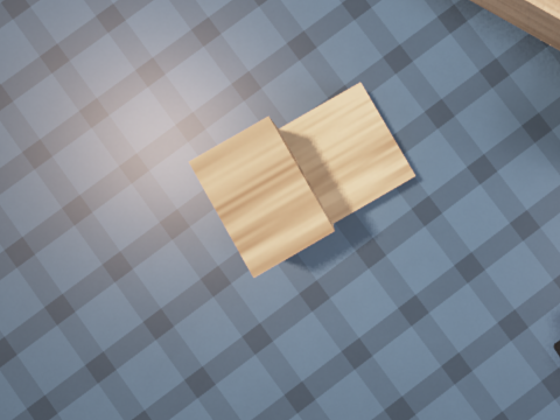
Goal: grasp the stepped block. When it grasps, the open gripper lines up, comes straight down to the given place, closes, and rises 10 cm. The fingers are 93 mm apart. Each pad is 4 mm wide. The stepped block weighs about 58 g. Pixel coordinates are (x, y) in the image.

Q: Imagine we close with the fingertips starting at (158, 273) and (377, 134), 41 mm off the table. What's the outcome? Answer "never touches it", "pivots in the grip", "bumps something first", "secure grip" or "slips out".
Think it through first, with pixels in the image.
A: Way in: clear.
The fingers overlap it by 7 mm from their tips.
Width at the pads: 31 mm
Once gripped, the pads press on it head-on.
Weight: about 58 g
Center of mass: (292, 183), 13 mm horizontally from the middle of where it's gripped
The pads can hold that.
Answer: secure grip
